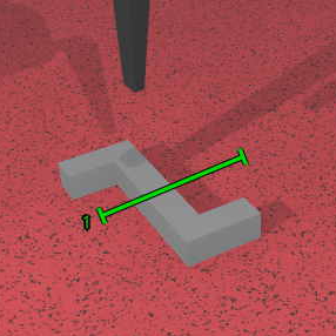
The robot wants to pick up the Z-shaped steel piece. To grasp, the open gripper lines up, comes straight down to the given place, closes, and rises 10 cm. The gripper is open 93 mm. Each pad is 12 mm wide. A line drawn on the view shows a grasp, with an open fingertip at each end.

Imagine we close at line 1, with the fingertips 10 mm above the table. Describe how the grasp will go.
It's held firmly, and lifts cleanly.
